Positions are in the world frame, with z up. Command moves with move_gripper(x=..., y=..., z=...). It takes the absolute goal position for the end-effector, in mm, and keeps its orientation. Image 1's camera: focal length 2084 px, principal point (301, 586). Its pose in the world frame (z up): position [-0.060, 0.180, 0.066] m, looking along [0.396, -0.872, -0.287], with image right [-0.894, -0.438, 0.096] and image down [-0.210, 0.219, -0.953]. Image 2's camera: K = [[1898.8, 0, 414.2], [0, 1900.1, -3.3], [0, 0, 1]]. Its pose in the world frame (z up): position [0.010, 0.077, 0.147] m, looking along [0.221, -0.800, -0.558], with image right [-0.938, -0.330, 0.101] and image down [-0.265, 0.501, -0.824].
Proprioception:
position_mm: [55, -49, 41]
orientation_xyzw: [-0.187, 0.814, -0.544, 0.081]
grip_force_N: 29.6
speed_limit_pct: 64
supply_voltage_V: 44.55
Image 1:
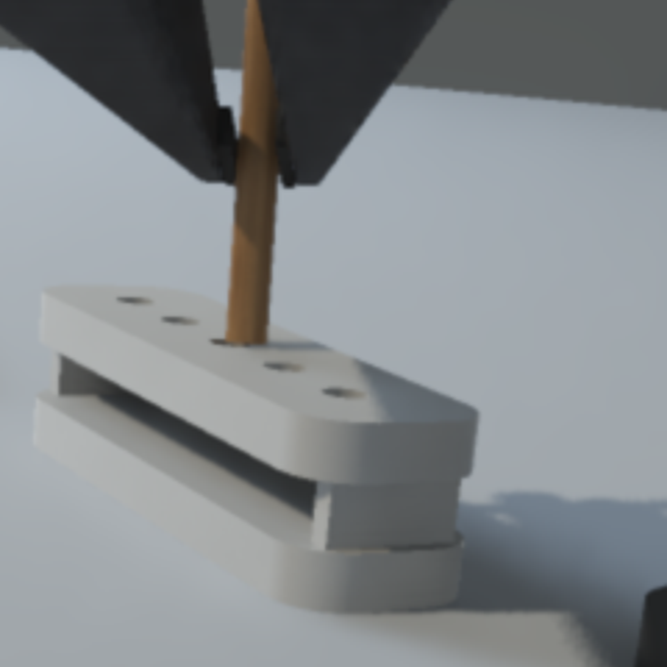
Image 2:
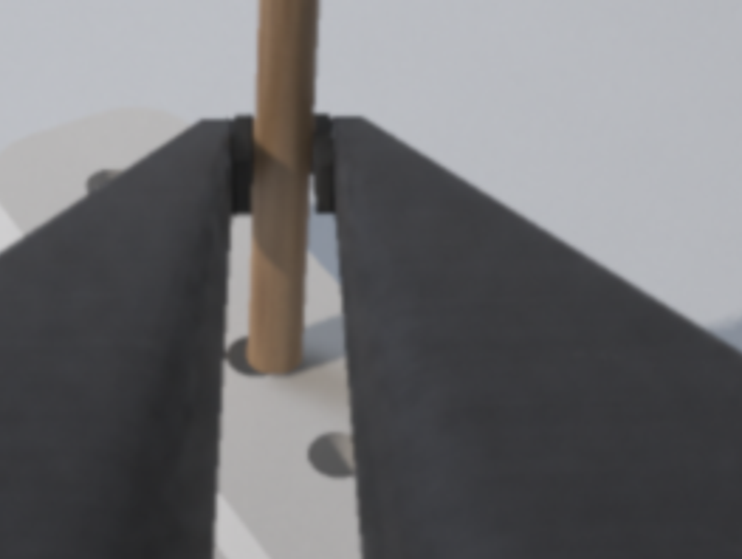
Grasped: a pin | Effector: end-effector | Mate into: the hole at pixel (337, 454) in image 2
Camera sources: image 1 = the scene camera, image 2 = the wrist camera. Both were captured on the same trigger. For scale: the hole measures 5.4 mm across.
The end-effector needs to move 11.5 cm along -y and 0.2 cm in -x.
move_gripper(x=53, y=-164, z=41)

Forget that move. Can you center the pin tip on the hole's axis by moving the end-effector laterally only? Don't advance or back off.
move_gripper(x=45, y=-41, z=41)
